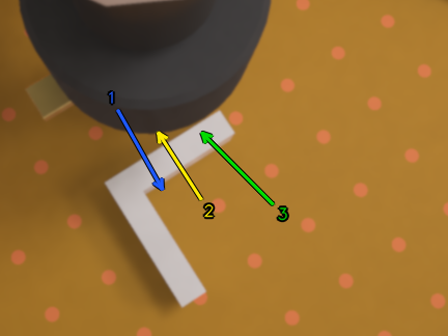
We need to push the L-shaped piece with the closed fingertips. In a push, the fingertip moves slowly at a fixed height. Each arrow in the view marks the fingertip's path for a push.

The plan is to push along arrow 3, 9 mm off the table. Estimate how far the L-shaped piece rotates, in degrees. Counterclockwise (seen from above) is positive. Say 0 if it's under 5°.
23
